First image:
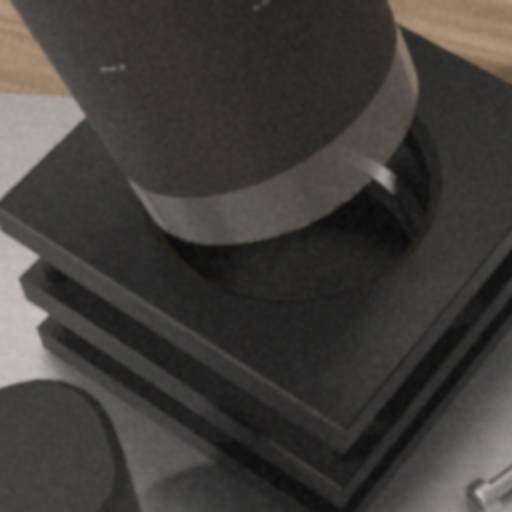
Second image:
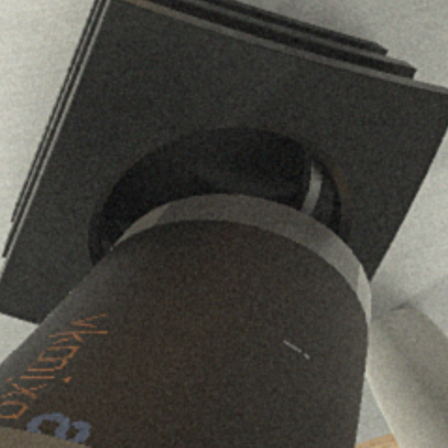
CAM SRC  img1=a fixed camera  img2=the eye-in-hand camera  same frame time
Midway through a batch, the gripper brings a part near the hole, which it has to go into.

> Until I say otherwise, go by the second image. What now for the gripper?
Tilt the part's tail end 21.9 degrees to the right and 9.9 degrees further from the camera, pivoting on its leading end. Shift the part 1 mm to the right and 5 mm nearer to the camera. Then push it straight in.
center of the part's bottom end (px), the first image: (279, 140)
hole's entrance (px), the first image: (290, 176)
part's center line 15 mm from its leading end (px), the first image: (242, 69)
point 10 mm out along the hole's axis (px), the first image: (289, 138)
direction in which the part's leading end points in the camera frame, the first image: [0.37, 0.53, 0.76]
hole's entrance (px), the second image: (224, 237)
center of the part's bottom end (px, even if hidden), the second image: (236, 299)
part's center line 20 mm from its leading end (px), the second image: (208, 361)
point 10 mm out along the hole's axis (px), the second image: (233, 264)
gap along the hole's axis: 15 mm
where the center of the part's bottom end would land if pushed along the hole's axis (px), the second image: (223, 257)
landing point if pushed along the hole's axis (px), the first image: (281, 198)
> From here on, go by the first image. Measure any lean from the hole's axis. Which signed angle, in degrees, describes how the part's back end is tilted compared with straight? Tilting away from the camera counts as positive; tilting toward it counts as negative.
+10.8°
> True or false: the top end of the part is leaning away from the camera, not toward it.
True
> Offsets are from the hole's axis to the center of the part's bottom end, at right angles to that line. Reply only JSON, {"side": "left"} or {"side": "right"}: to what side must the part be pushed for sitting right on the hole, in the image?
{"side": "right"}
